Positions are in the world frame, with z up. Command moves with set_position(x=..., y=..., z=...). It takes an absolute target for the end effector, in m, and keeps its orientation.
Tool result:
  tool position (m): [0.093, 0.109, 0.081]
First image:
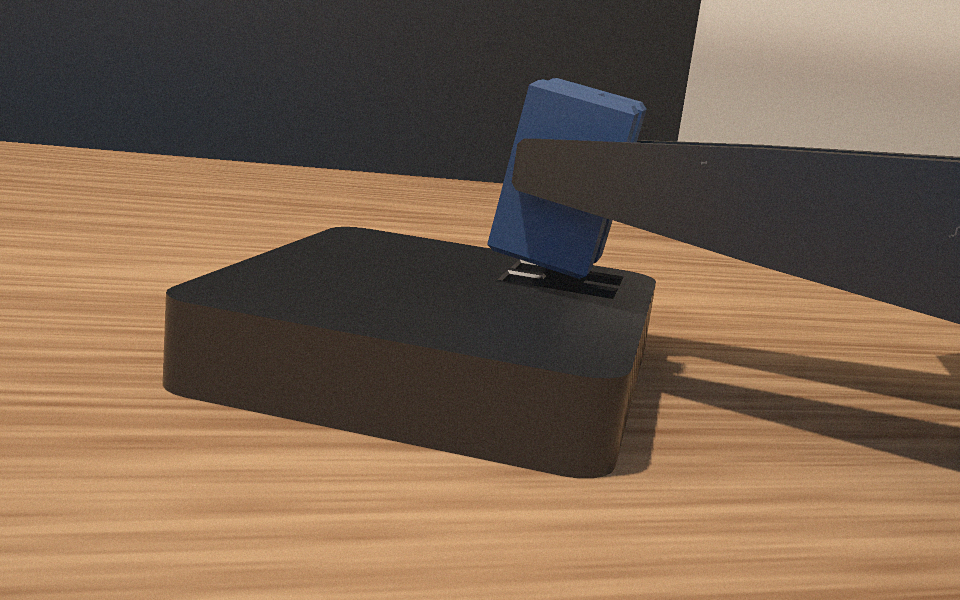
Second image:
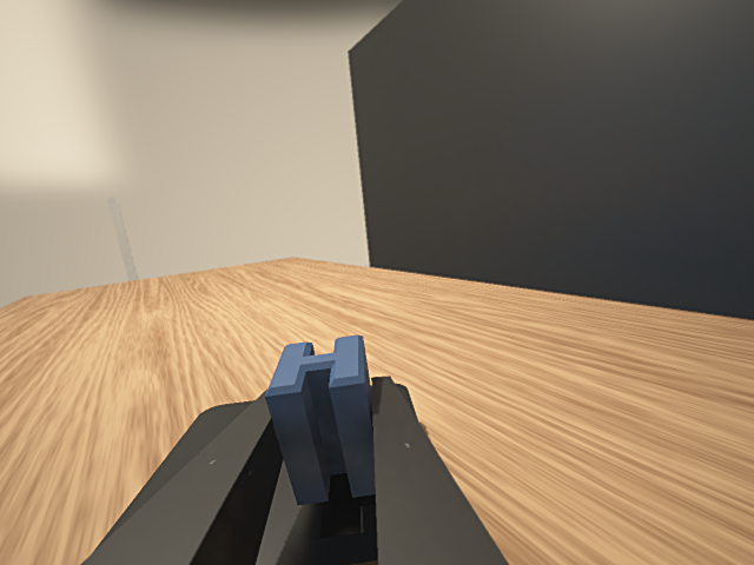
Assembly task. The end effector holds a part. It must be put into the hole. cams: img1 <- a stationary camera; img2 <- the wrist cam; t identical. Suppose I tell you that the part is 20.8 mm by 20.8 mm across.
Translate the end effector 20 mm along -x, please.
set_position(x=0.073, y=0.109, z=0.081)
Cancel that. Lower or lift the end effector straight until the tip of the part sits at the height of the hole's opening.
set_position(x=0.093, y=0.109, z=0.076)
